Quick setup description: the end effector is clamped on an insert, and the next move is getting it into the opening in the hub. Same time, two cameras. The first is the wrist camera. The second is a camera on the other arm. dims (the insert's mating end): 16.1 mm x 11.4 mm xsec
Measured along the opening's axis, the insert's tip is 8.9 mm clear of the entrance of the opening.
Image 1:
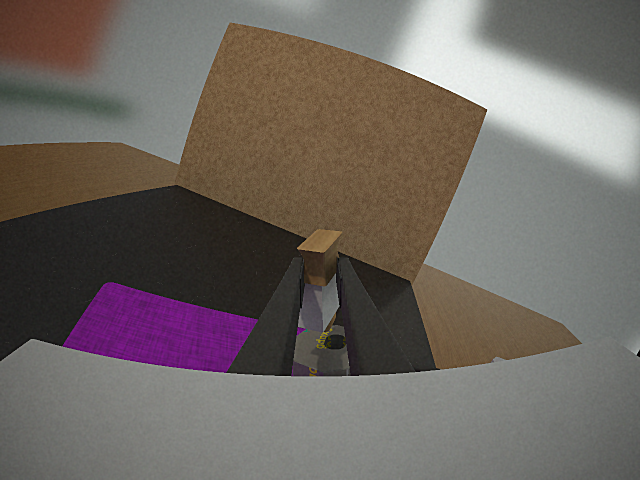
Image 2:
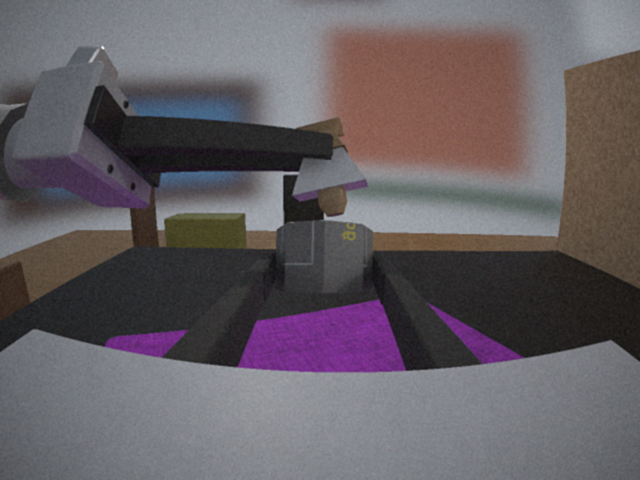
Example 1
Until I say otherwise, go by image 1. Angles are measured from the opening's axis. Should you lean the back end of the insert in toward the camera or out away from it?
away

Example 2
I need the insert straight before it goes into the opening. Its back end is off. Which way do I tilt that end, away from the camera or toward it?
Away from the camera.

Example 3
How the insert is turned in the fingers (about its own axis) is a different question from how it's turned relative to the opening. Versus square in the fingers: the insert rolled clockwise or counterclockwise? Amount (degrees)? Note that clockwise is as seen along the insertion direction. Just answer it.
22.4° clockwise

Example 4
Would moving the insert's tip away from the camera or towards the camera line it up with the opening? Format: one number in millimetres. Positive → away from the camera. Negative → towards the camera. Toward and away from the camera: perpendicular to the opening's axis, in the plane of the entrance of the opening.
-2

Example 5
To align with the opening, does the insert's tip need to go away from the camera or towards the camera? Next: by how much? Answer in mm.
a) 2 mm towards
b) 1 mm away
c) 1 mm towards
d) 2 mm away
a

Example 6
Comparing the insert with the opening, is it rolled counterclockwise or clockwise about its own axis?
clockwise

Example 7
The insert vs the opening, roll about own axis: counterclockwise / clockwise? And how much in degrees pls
12.3° clockwise

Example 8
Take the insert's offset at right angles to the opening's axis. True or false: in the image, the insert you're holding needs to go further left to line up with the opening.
False

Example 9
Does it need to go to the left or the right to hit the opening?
right

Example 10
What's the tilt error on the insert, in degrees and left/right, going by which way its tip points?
2.1° right
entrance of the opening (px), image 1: [335, 341]
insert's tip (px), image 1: [325, 326]
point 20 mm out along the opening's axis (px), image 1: [335, 311]
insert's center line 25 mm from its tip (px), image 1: [323, 291]
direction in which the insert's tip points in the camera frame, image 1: [0.05, 0.92, 0.39]
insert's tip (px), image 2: [335, 215]
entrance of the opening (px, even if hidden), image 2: [333, 228]
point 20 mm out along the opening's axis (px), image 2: [333, 192]
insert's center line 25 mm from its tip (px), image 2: [328, 173]
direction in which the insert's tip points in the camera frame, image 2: [0.16, 0.98, -0.15]
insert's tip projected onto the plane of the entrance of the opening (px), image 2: [335, 230]
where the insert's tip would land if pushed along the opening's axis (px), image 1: [325, 339]
